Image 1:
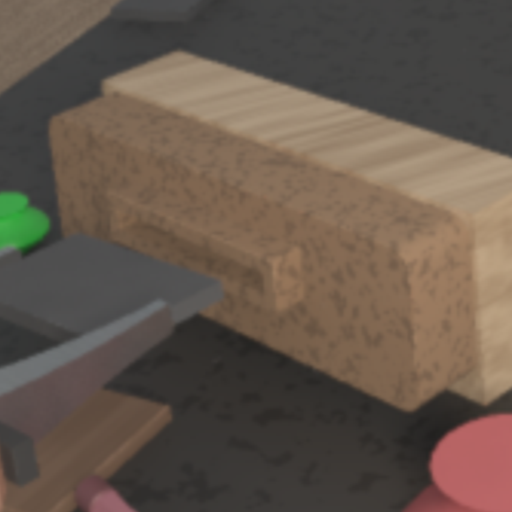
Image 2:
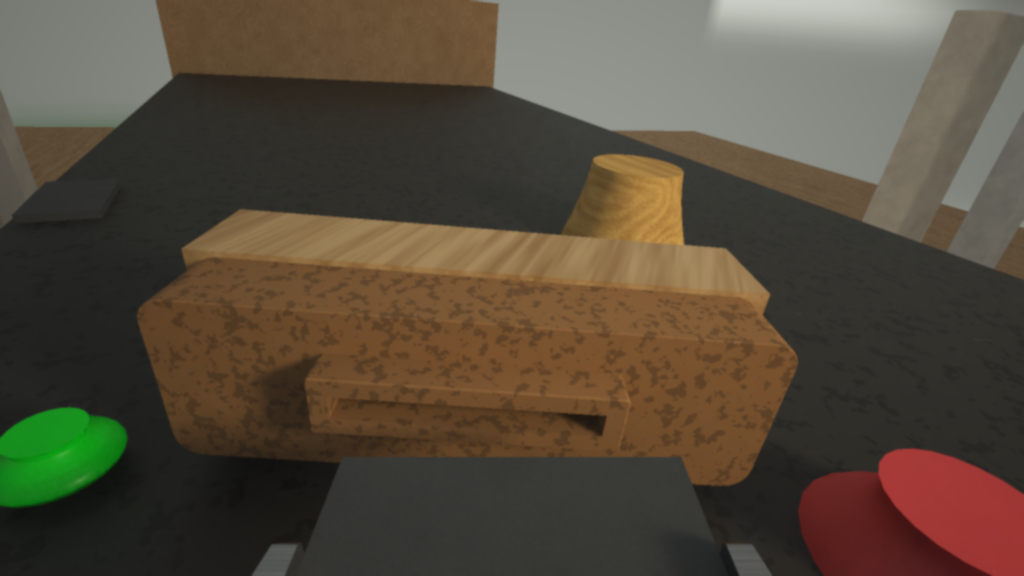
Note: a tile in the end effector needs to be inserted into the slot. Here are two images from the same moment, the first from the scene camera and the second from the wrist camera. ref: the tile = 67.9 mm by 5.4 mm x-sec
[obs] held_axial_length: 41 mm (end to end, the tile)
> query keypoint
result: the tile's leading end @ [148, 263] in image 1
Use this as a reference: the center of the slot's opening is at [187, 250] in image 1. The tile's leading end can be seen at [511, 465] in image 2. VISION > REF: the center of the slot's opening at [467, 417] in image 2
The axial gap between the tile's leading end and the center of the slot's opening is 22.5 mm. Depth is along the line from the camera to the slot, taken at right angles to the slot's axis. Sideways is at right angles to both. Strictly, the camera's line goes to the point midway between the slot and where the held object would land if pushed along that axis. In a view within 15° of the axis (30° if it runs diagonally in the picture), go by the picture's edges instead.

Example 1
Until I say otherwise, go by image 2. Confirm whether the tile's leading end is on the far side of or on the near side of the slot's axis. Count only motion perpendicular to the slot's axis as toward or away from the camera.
near side
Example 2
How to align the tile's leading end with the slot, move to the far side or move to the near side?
far side
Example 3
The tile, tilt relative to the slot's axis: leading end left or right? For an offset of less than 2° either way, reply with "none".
none
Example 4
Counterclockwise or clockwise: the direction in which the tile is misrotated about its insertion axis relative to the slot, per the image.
counterclockwise
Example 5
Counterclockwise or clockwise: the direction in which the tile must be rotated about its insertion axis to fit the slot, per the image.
clockwise
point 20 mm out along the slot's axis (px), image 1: [136, 276]
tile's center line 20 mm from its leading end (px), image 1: [93, 291]
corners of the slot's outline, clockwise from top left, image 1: [116, 209], [262, 272], [264, 294], [119, 229]
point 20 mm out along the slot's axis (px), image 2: [460, 482]
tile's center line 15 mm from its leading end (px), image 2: [511, 532]
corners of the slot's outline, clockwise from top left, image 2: [326, 397], [607, 415], [602, 436], [329, 419]
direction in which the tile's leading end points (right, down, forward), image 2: [0.00, -0.47, 0.88]
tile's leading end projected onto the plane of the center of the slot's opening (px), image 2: [511, 393]
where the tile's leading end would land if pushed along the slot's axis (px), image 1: [206, 233]
